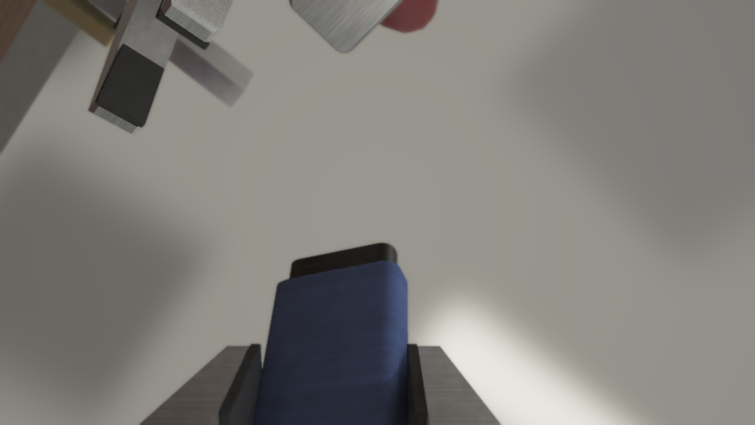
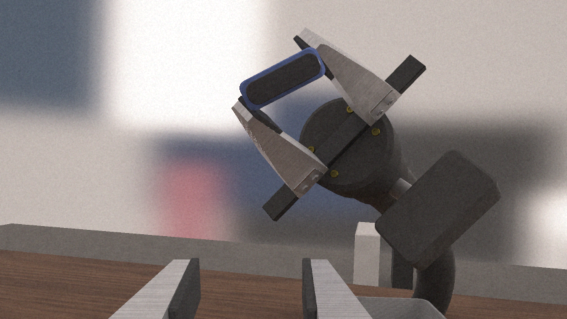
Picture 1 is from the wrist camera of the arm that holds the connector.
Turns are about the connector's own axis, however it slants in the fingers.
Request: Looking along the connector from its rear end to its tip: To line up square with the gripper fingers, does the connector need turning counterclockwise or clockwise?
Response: Clockwise

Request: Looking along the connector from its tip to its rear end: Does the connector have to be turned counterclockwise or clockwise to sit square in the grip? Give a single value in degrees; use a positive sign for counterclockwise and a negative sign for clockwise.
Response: 20

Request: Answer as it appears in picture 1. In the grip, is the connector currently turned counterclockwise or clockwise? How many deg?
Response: Counterclockwise, 20°

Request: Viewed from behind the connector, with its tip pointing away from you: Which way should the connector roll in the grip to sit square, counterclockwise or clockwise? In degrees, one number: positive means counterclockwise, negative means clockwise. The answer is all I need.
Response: -20
